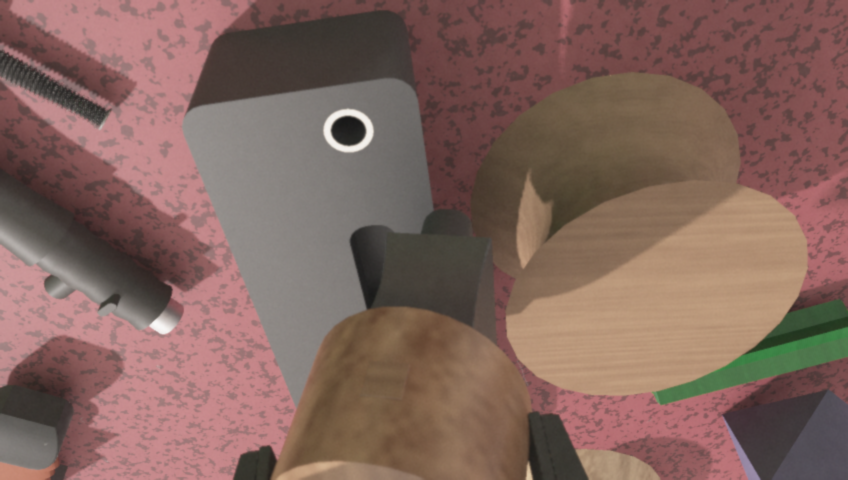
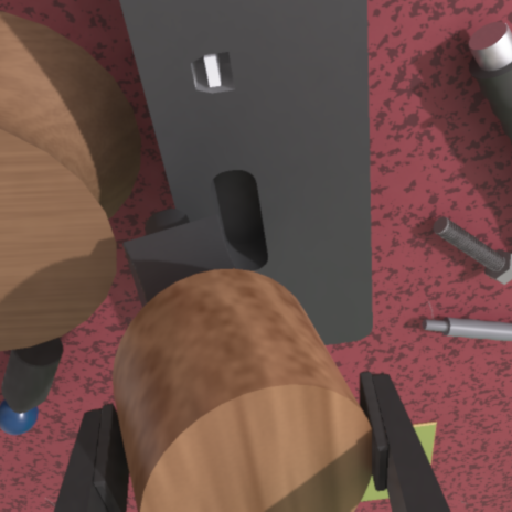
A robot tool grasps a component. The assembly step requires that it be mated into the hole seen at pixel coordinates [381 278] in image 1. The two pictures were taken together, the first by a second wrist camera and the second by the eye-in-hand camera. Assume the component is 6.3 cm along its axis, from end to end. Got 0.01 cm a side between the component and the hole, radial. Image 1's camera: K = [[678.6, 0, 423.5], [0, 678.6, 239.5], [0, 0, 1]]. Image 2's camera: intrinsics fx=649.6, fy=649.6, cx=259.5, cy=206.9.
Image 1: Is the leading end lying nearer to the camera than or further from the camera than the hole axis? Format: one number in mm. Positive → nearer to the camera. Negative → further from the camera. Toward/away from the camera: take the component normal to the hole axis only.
6.3

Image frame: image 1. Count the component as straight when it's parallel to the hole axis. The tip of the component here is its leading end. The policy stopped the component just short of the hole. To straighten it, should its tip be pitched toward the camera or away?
Its tip should be pitched away from the camera.

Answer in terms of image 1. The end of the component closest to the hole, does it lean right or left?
It leans right.

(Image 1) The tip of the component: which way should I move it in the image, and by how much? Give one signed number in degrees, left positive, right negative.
15°

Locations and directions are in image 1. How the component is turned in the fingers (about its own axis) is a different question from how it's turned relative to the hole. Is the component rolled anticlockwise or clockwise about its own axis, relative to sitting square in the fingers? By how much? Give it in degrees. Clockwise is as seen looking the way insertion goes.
0°

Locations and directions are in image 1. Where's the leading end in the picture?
(452, 260)

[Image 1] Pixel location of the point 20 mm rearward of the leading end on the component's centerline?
(437, 331)

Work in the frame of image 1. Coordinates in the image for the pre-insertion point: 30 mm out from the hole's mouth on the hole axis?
(386, 383)

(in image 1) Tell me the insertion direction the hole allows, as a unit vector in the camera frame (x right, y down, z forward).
[-0.08, -0.64, 0.76]

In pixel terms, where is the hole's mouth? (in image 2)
(240, 224)

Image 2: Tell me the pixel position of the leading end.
(175, 260)

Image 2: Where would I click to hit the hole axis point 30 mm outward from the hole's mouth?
(249, 322)

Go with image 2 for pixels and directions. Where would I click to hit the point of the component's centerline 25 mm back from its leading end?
(203, 333)

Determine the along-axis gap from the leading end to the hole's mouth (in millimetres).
3.2

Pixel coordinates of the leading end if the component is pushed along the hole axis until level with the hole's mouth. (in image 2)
(175, 250)

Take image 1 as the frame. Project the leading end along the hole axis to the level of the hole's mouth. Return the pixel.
(451, 250)

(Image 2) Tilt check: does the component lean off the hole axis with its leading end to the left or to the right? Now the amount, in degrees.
15° left

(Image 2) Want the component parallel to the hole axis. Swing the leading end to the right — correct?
yes
